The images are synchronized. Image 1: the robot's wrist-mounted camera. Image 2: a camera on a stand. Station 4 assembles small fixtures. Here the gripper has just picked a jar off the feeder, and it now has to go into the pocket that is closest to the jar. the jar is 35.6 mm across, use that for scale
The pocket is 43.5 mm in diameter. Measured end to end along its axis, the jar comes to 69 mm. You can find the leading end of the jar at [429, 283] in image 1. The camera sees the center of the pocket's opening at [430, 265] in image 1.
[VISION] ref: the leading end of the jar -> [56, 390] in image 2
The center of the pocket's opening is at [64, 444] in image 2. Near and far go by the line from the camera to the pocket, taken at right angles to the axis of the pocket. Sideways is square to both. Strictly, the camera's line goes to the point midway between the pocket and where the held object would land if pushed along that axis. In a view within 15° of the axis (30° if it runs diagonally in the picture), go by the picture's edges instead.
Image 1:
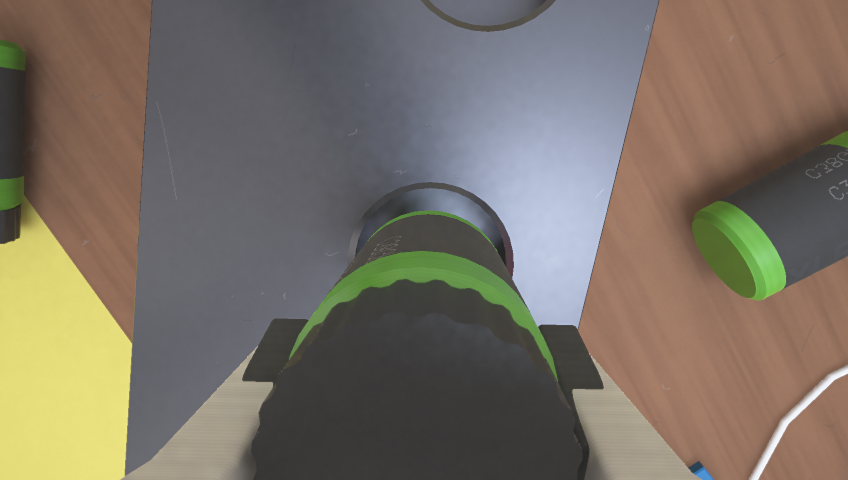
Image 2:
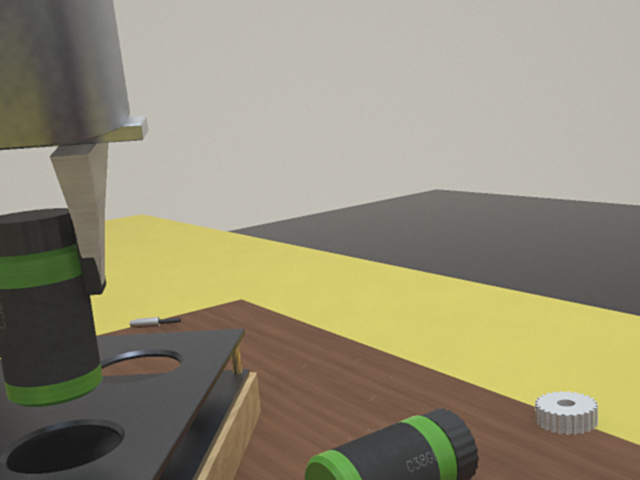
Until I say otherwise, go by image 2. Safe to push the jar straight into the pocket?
Yes. It's lined up and straight, so slide it straight in.
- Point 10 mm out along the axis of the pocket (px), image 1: [429, 275]
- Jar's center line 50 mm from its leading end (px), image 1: [421, 380]
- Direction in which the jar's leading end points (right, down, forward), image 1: [0.03, -0.19, 0.98]
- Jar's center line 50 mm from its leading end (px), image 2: [36, 266]
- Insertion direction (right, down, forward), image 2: [0.09, 0.98, 0.19]
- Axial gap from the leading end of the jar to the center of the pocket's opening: 22.1 mm
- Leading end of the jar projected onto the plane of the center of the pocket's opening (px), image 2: [65, 443]
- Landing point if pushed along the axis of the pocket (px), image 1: [430, 261]
